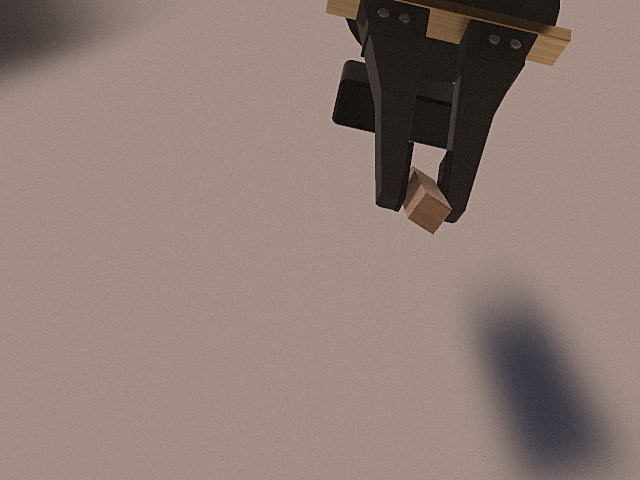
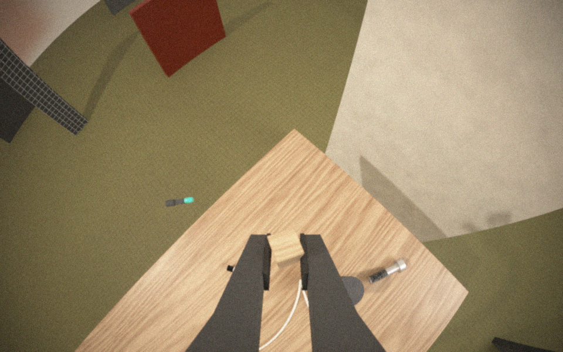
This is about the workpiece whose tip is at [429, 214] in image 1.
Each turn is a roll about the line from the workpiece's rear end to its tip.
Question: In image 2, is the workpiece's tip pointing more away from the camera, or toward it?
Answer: Away

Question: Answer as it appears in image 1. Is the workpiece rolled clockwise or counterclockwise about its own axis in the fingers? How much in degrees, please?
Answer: 20 degrees clockwise

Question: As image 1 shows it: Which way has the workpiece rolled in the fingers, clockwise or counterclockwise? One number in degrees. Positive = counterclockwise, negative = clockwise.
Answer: -20
